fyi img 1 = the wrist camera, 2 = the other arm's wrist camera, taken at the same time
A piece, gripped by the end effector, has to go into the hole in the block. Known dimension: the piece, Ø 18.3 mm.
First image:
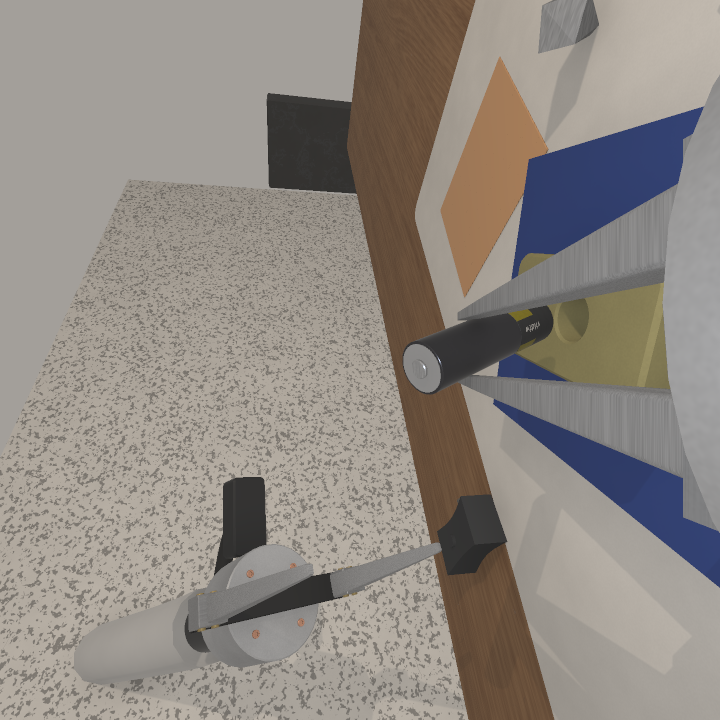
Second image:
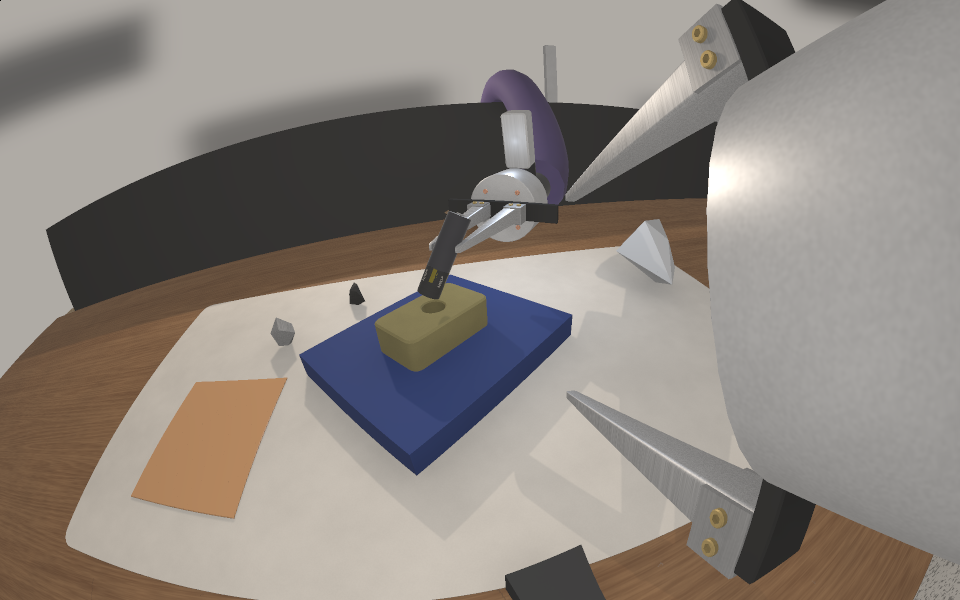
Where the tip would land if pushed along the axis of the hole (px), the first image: (561, 320)
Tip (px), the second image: (428, 294)
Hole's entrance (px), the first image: (570, 317)
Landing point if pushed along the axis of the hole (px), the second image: (430, 309)
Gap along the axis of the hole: 13.4 mm
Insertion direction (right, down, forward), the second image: [0.05, 0.87, 0.49]
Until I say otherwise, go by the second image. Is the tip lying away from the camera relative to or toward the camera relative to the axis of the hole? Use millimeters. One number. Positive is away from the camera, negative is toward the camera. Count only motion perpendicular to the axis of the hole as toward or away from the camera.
-4.6
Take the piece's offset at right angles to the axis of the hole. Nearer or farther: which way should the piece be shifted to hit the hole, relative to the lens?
Farther
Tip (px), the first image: (532, 319)
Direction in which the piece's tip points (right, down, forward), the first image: [0.78, -0.30, 0.55]
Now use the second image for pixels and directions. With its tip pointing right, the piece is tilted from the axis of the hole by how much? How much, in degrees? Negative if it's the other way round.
-28.4
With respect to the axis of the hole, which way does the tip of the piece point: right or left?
Left
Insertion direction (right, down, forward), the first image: [0.98, 0.00, 0.18]
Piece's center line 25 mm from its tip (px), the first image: (495, 335)
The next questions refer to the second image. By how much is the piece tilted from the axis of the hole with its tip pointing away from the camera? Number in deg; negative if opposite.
-10.6
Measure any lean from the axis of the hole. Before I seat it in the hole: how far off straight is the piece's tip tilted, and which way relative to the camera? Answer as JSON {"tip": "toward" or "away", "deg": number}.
{"tip": "toward", "deg": 10.6}
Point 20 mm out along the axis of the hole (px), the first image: (524, 317)
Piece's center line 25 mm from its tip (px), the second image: (439, 264)
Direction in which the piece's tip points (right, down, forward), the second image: [-0.39, 0.90, 0.22]
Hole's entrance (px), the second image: (433, 306)
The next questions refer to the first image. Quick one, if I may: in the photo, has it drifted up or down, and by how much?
Down, 1.0 mm
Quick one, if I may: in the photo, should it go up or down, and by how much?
Up, 1.0 mm
